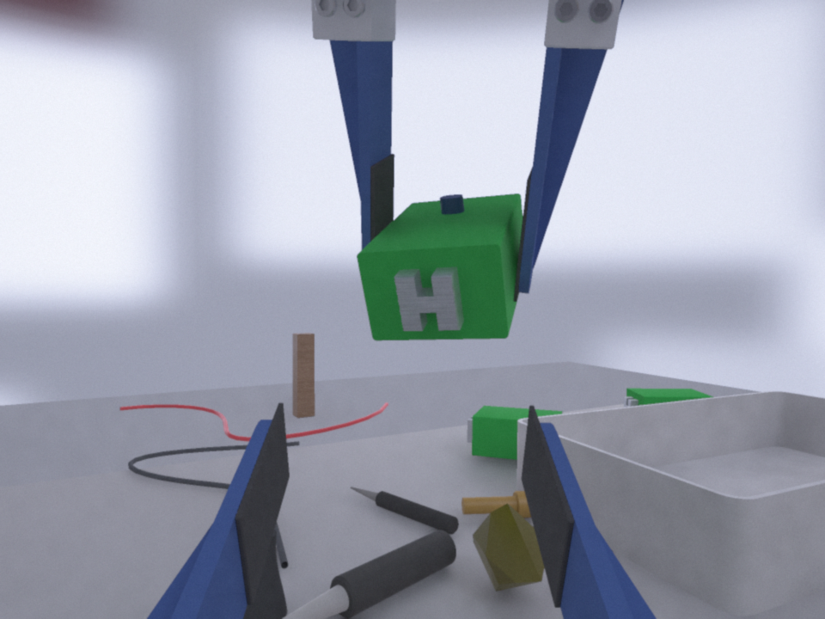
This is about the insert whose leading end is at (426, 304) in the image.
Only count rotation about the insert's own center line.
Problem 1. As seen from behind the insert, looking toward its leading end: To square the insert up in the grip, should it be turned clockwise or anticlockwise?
anticlockwise
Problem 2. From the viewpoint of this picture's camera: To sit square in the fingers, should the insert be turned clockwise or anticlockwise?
clockwise
